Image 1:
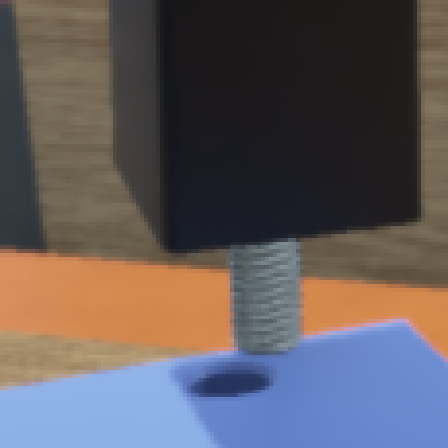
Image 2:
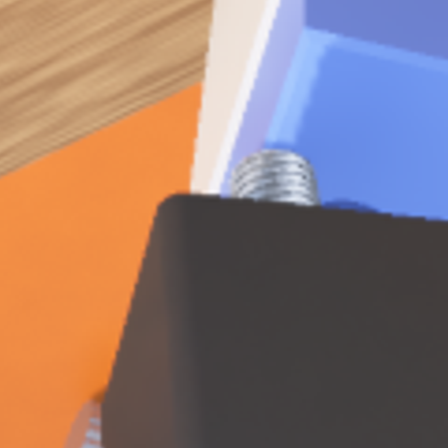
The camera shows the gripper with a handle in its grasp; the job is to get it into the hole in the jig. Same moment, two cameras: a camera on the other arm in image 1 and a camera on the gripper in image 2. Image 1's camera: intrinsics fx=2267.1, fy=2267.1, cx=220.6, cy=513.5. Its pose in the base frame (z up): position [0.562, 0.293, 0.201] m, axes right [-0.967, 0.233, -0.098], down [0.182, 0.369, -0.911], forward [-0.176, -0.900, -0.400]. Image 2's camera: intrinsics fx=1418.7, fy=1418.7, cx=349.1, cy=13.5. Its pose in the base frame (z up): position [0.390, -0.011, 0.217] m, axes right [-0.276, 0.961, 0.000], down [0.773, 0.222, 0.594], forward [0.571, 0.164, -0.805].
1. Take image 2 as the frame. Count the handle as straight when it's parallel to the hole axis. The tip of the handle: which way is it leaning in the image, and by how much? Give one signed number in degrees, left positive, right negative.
8°

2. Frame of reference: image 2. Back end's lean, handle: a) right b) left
a

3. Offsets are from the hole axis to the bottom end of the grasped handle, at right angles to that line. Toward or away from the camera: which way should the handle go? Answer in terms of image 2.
Away from the camera

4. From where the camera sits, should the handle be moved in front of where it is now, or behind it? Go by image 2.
behind
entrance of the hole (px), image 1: (229,380)
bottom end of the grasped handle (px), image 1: (266,340)
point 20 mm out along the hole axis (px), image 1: (213,232)
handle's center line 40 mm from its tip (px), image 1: (259,54)
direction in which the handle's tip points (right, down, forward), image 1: [0.03, 0.86, 0.51]
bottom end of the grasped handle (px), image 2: (272,178)
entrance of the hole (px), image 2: (341,239)
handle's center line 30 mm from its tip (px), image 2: (302,393)
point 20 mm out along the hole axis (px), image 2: (341,375)
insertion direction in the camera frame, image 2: [0.00, -0.59, 0.80]
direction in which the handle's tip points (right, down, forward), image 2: [-0.14, -0.59, 0.79]
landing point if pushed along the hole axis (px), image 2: (272,174)
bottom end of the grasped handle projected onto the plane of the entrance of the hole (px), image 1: (267,345)
